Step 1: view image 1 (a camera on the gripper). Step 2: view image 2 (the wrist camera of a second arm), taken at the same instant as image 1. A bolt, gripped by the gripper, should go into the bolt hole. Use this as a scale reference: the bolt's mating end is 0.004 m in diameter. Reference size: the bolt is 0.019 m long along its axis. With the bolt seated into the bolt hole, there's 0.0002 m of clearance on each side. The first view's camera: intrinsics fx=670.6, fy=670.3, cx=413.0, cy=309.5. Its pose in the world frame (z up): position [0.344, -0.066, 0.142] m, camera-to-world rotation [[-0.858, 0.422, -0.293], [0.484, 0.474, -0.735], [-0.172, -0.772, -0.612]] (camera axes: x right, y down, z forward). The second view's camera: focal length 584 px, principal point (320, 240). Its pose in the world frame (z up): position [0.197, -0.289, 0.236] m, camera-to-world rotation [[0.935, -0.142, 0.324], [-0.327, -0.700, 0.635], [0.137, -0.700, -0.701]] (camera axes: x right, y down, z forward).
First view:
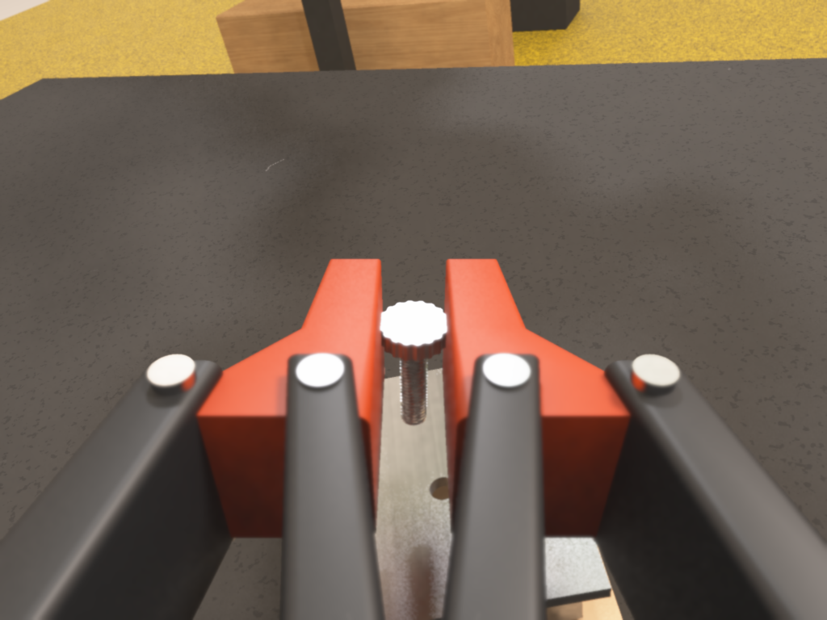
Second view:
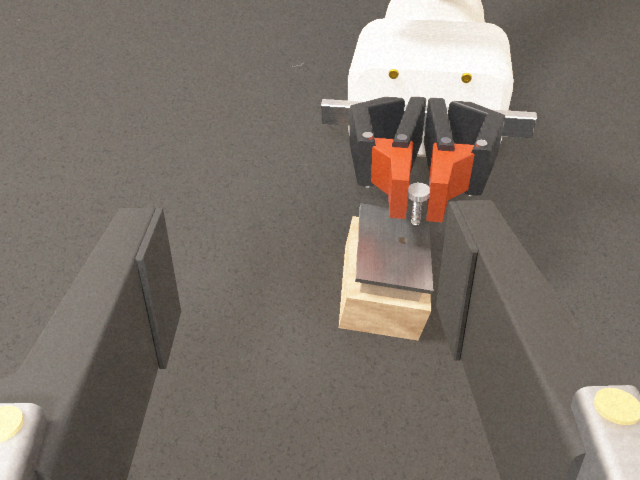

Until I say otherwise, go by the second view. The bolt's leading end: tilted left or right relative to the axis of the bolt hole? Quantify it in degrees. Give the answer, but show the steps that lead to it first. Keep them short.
Leading end at (415, 222)
10 mm back along its center line: (417, 205)
If it were straight, that would be at (421, 205)
The difference has a component of 3.9 px left
At about 2.35 px/mm, that's 3.9 / 2.35 = 1.7 mm
Its back end leans asin(1.7 / 10) = 10° that way, so its leading end points right
Answer: Right, 10°

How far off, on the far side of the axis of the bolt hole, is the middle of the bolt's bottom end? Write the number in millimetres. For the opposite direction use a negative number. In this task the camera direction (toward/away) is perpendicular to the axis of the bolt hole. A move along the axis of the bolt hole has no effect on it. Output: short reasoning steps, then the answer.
The second view: leading end at (415, 222), bolt hole at (403, 240)
The first view: leading end at (413, 416), bolt hole at (442, 488)
Let g be the gap along the axis, d the offset away from the second view's camera, and s the offset to the right in the second view
s ≈ 2.6 mm
In the second view it looks 9.3 mm out along the axis: 0.74 g + 0.68 d = 9.3
In the first view it looks 11.3 mm out along the axis: 0.61 g - 0.76 d + 0.24 s = 11.3
Solving: g = 14.7 mm, d = -2.3 mm
Answer: -2.3
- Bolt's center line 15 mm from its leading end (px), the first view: (413, 341)
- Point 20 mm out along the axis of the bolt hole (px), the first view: (422, 403)
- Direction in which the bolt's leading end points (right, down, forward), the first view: [0.00, 0.79, 0.61]
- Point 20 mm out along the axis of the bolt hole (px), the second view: (413, 208)
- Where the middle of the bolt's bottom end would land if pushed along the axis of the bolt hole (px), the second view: (407, 245)
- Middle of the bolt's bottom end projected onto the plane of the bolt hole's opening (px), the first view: (428, 476)

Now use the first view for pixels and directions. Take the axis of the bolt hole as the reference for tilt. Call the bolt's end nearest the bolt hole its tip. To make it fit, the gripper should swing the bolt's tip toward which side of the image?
Right
